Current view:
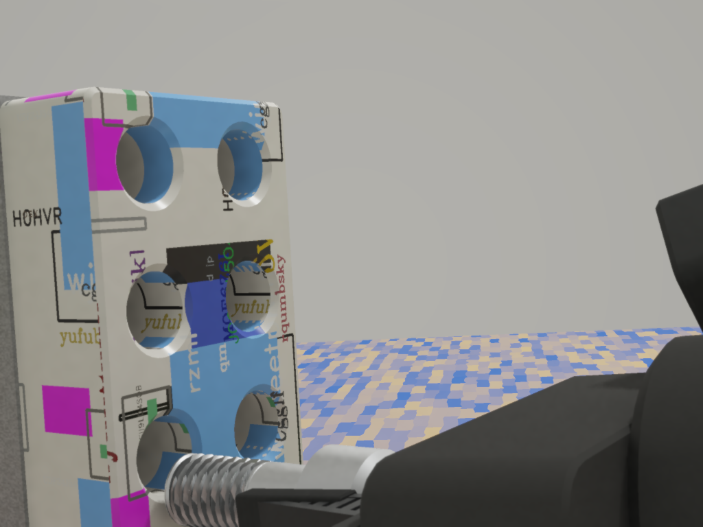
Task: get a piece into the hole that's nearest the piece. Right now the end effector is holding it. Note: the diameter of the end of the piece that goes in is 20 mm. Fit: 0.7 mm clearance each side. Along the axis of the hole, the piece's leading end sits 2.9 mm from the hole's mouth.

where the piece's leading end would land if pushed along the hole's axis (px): [179, 487]

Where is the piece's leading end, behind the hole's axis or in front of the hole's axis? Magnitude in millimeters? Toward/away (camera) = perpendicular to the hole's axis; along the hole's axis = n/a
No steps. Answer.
behind, 5.6 mm

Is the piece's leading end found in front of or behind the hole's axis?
behind
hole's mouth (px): [170, 455]
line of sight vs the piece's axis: 48 degrees
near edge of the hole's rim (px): [142, 451]
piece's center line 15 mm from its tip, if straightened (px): [230, 494]

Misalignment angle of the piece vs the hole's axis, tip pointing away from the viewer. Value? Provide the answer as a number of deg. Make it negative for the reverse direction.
0

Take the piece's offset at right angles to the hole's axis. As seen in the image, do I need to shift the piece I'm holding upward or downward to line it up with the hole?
upward

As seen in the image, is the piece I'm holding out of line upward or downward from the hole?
downward
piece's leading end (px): [187, 488]
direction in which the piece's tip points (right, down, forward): [-0.83, 0.02, 0.56]
